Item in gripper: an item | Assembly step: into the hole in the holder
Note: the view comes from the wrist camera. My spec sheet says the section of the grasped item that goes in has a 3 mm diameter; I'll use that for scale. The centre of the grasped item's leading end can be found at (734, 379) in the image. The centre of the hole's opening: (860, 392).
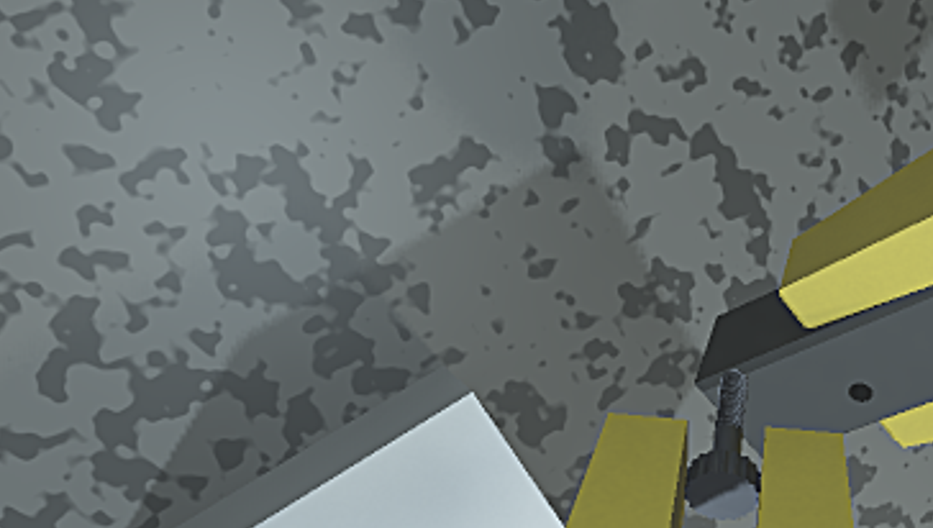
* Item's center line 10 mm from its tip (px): (727, 447)
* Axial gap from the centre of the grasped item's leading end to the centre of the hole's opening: 24.7 mm
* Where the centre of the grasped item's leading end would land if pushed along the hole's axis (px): (776, 242)
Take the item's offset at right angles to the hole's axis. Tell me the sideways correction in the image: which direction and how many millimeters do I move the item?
Right, 14.9 mm
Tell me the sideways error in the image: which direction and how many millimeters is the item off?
Left, 14.9 mm
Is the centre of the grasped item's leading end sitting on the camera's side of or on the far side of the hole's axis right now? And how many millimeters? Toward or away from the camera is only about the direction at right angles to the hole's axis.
20.7 mm to the camera's side
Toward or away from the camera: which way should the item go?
Away from the camera
